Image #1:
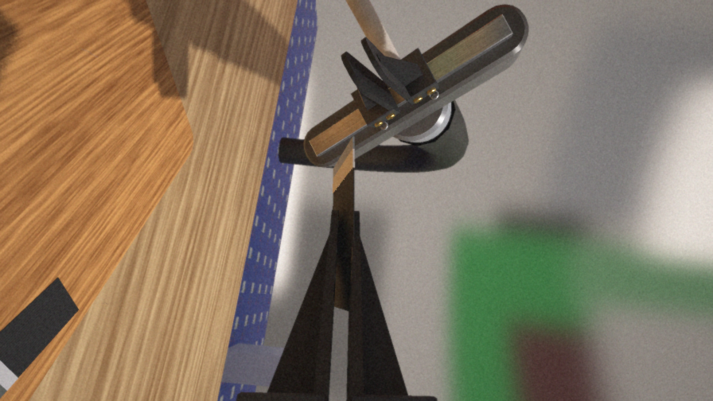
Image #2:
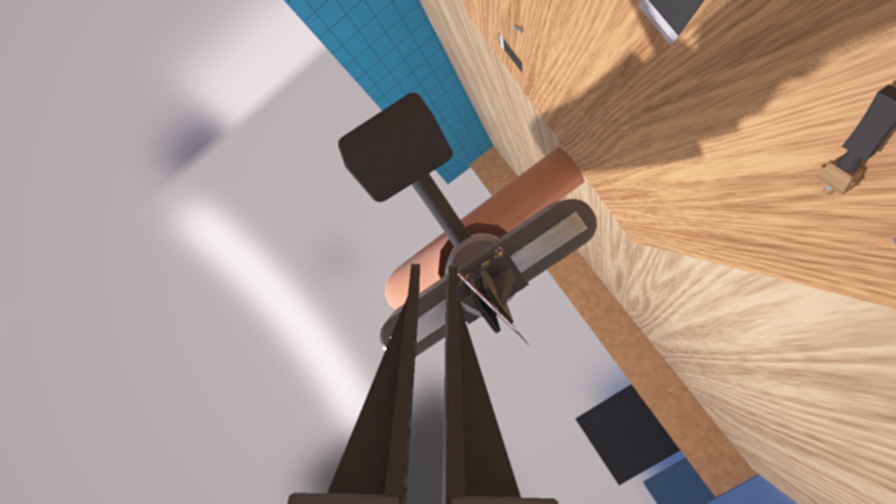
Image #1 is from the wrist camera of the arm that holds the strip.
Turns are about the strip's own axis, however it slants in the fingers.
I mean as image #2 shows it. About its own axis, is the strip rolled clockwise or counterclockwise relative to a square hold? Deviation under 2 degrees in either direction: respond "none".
Counterclockwise
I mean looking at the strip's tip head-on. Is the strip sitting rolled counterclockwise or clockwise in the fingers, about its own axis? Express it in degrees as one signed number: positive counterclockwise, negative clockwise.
13
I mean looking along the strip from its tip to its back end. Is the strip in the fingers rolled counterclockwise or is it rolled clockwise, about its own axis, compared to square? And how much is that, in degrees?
Counterclockwise, 13 degrees
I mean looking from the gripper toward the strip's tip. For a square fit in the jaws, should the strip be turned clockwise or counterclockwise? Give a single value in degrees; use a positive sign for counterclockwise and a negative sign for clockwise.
13
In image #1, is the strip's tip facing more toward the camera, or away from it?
Away
